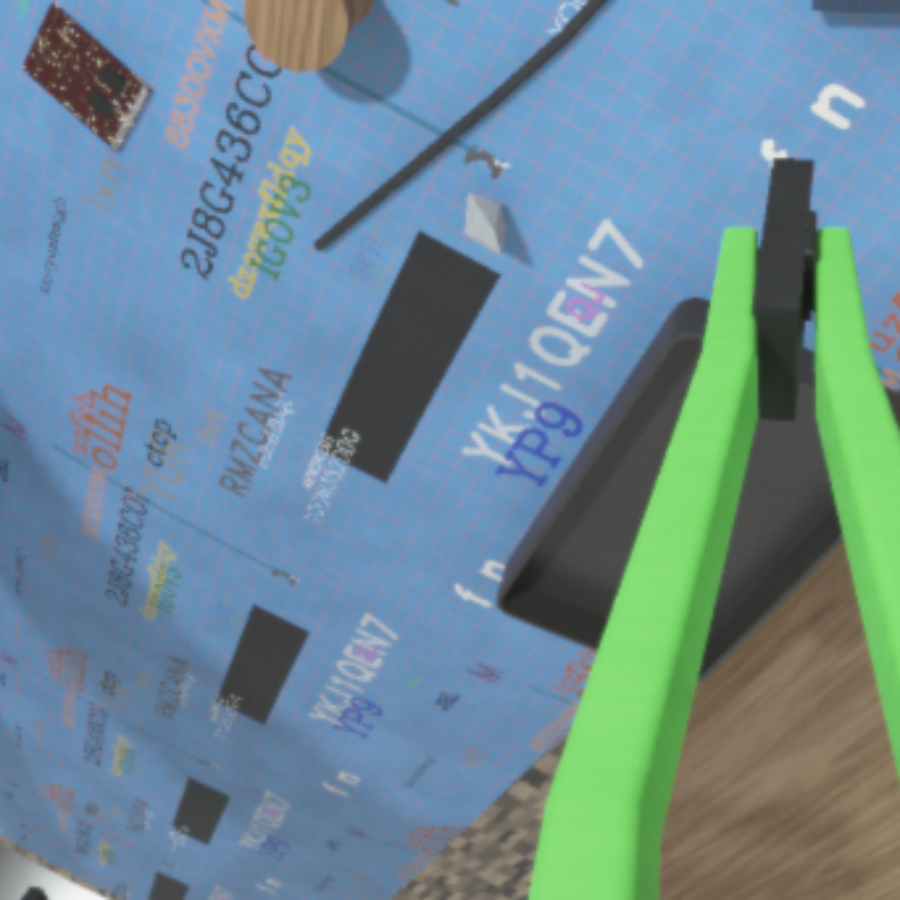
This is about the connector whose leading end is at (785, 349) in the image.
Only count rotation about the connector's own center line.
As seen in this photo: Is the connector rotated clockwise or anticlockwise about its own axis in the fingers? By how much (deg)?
clockwise, 5°

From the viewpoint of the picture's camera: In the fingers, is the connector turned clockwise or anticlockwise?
clockwise

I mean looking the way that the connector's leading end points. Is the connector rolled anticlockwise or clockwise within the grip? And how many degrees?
clockwise, 5°
